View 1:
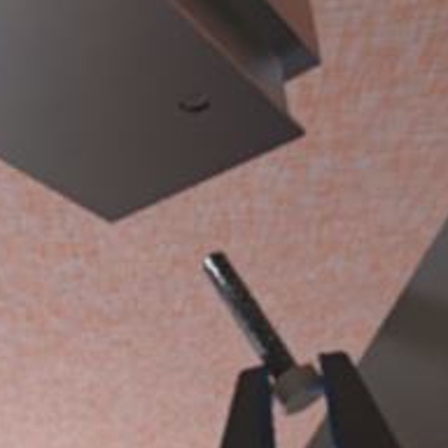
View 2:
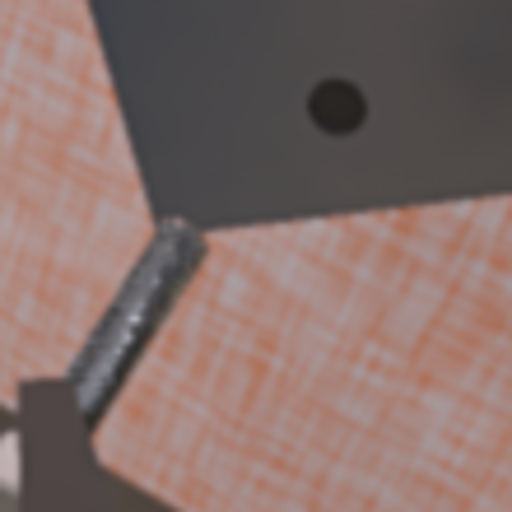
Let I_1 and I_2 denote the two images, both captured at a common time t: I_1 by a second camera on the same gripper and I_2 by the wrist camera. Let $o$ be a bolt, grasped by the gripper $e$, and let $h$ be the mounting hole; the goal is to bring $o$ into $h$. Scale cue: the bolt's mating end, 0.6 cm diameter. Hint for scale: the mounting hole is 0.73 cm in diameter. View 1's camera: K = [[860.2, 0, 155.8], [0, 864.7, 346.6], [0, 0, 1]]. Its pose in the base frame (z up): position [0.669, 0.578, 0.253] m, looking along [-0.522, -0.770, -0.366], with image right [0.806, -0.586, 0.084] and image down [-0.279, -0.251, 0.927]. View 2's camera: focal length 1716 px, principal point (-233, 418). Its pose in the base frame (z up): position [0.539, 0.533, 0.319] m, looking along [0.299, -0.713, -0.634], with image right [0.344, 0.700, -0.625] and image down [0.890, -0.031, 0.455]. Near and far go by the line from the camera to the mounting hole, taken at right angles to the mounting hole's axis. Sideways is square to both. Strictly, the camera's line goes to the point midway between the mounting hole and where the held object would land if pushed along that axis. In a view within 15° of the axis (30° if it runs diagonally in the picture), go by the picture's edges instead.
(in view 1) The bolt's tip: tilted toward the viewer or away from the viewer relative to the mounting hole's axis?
away

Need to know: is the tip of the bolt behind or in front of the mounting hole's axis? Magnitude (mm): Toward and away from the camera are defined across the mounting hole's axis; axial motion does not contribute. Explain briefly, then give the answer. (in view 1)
View 1: tip at (212, 259), mounting hole at (195, 103)
View 2: tip at (184, 239), mounting hole at (337, 107)
Let g be the gap along the axis, d the offset away from view 1's camera, and s the offset to the right in view 1
s ≈ -0.3 mm
In view 1 it looks 31.5 mm out along the axis: 0.8 g + 0.6 d = 31.5
In view 2 it looks 0.5 mm across the axis (down is positive): -0.84 d + 0.54 s = 0.5
Solving: g = 40.0 mm, d = -0.8 mm
Final answer: in front, 0.8 mm

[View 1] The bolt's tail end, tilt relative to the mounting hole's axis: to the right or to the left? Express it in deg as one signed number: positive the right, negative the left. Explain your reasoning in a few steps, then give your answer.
Tip at (212, 259)
30 mm back along its center line: (287, 375)
If it were straight, that would be at (229, 397)
The difference has a component of 60.4 px to the right
At about 5.17 px/mm, that's 60.4 / 5.17 = 11.7 mm
Its tail end leans asin(11.7 / 30) = 23° that way, so its tip points to the left
Final answer: +23

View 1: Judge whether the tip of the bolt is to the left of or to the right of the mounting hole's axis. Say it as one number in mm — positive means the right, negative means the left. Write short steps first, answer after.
Tip at (212, 259), mounting hole at (195, 103)
Gap along the axis ≈ 39.9 mm
Pushed straight in, it lands at (193, 101)
Its miss has a component of 1.2 px to the left
Scale that way ≈ 4.45 px/mm
Offset = 1.2 / 4.45 = 0.3 mm
Final answer: -0.3
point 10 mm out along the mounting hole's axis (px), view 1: (199, 140)
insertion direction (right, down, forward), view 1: [-0.08, -0.93, 0.37]
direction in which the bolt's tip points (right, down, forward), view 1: [-0.46, -0.78, 0.42]
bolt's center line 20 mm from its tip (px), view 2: (92, 384)
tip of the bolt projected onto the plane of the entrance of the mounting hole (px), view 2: (344, 107)
